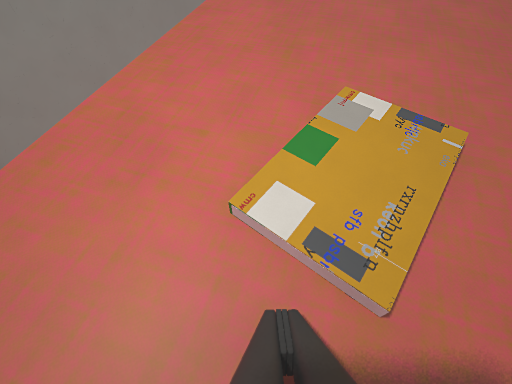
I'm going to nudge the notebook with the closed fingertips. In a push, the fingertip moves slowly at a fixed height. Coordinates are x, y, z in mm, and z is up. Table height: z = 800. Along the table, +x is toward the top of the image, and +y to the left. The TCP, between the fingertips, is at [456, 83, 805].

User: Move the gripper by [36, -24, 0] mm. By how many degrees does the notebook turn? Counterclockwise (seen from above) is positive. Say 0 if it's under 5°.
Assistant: 0

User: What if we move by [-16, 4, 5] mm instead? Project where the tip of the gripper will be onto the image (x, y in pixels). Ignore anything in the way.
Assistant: [273, 363]
